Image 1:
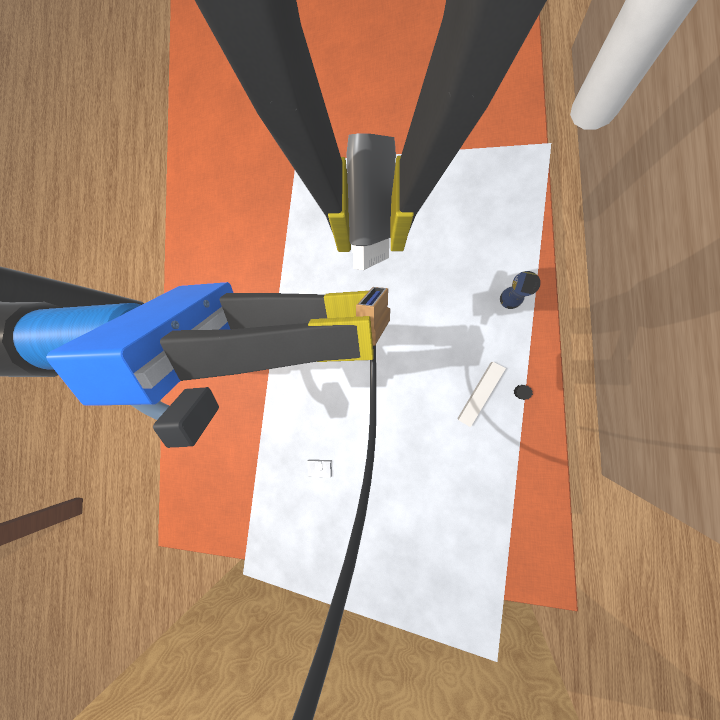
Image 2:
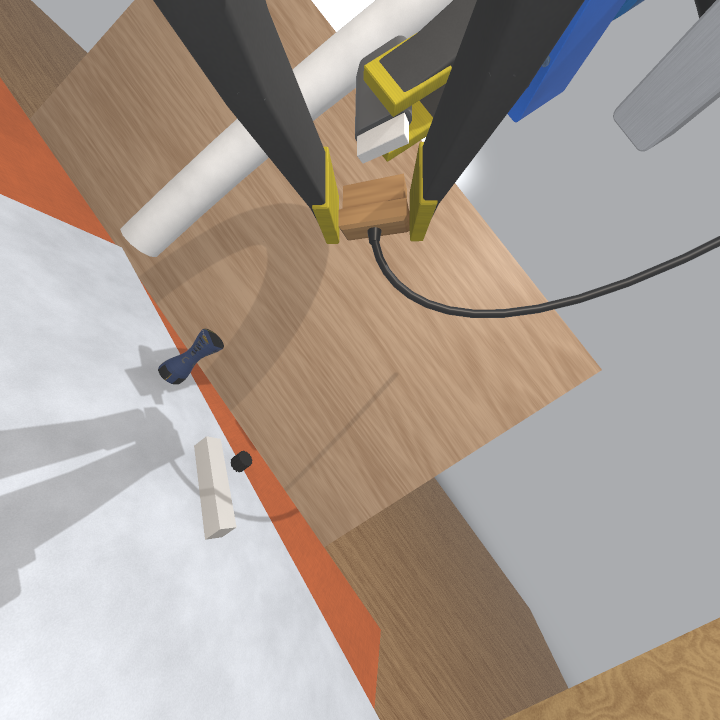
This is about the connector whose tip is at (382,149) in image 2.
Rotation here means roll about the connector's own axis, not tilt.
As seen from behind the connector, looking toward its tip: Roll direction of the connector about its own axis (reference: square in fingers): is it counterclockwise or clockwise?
clockwise
